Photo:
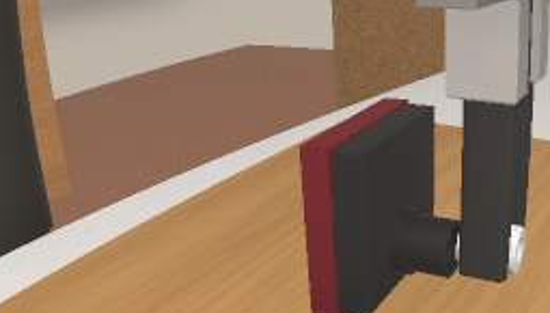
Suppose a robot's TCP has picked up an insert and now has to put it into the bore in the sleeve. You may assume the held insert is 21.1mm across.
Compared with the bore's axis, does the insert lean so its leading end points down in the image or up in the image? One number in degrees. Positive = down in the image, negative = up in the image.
0

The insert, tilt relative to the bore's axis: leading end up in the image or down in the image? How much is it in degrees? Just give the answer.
0°

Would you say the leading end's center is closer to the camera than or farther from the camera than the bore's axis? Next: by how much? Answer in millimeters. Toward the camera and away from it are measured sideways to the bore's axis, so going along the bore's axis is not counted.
Unclear from this view: probably between 9.0 mm closer and 6.0 mm farther. A closer look or another angle would help.
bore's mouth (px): (454, 249)
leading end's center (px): (463, 240)
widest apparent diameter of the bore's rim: 48 px
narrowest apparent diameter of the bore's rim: 13 px
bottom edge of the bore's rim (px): (450, 273)
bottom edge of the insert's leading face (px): (459, 264)
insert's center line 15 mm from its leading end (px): (496, 246)
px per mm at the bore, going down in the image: 2.3
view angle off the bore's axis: 74°
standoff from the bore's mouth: 3.0 mm
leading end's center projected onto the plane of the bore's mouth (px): (457, 239)
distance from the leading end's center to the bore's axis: 4.9 mm
